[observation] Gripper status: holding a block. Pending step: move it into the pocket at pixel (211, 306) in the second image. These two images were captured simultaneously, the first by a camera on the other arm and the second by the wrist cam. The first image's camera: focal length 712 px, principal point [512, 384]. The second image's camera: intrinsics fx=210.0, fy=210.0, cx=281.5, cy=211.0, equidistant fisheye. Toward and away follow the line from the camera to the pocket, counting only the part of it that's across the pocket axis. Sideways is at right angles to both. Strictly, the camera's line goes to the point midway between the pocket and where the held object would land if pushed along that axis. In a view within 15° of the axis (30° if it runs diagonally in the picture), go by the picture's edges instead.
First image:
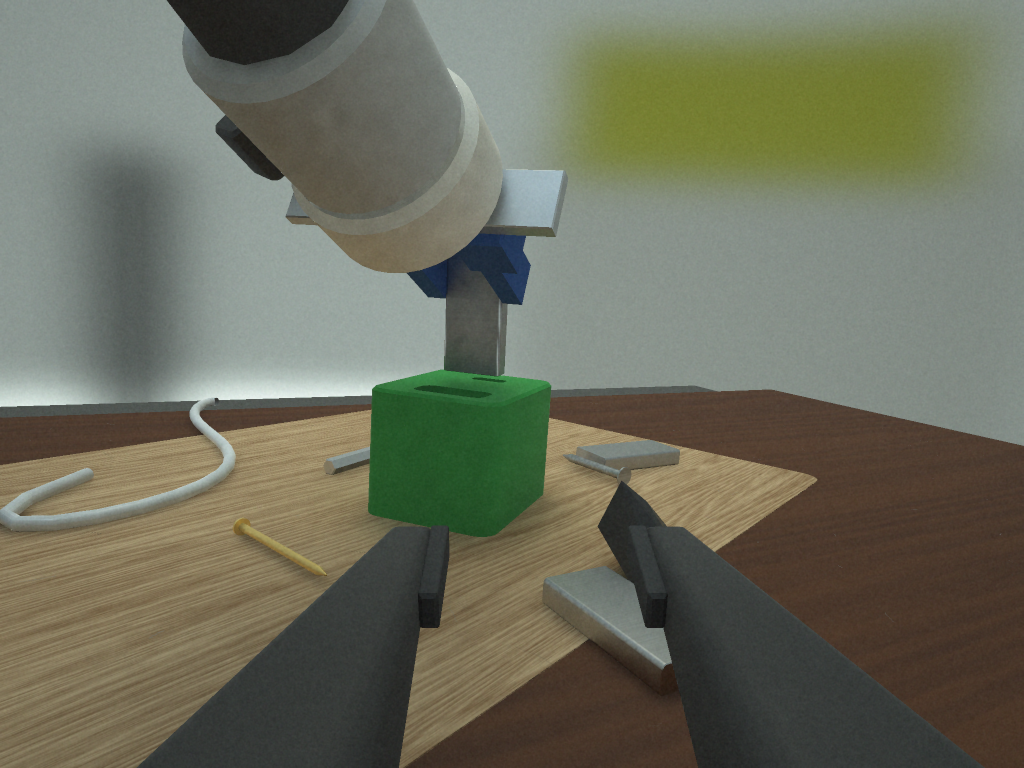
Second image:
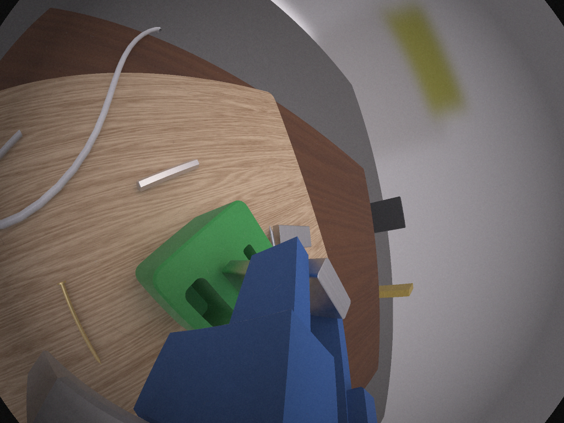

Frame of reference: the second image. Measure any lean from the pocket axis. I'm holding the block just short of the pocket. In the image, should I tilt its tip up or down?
Down
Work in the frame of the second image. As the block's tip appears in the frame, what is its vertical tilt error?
Tip tilted up
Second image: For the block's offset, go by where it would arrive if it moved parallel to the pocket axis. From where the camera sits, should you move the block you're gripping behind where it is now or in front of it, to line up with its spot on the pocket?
In front
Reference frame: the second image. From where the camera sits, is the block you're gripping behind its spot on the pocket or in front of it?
Behind
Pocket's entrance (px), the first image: [452, 391]
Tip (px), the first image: [474, 371]
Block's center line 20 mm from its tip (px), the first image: [475, 327]
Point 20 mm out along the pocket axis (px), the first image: [455, 344]
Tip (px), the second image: [240, 282]
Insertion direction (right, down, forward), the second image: [-0.75, 0.19, 0.64]
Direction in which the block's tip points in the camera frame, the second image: [-0.73, 0.18, 0.66]
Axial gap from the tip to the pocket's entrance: 6.3 mm
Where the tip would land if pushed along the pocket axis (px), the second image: [234, 282]
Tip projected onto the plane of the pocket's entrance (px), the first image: [473, 385]
